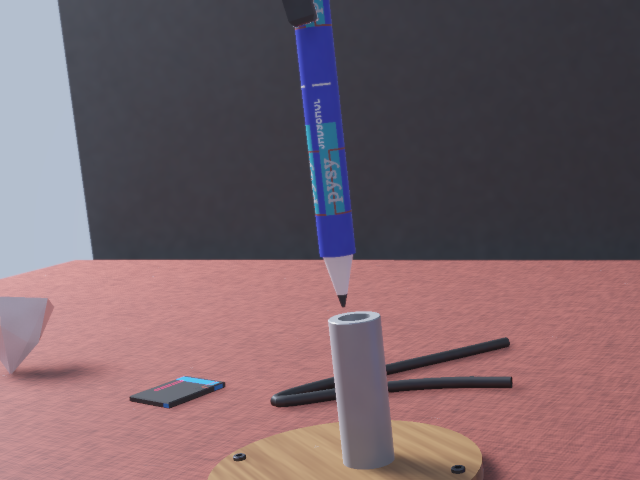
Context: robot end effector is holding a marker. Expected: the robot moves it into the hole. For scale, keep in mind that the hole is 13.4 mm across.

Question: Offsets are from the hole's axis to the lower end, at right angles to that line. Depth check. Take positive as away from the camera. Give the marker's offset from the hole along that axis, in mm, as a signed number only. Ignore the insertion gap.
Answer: -94
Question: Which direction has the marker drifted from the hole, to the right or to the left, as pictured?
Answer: It has drifted to the left.
